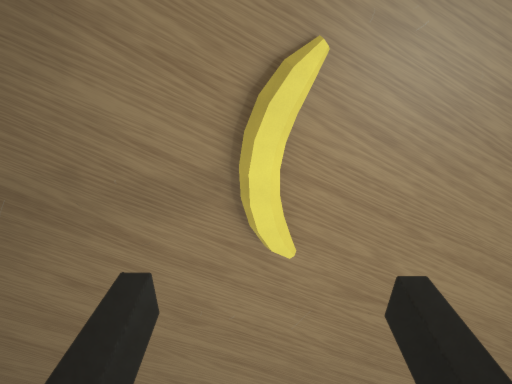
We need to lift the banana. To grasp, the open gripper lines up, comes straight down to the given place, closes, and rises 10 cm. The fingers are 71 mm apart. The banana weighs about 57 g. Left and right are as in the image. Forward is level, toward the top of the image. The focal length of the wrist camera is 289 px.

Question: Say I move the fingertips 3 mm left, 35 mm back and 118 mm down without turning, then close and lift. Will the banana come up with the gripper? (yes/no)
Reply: yes

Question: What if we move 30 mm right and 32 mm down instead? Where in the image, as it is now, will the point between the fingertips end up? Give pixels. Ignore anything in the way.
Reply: [342, 233]

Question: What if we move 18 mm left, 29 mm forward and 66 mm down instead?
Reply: [228, 138]

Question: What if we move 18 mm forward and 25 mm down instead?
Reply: [271, 202]

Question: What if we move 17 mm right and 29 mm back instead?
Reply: [319, 356]
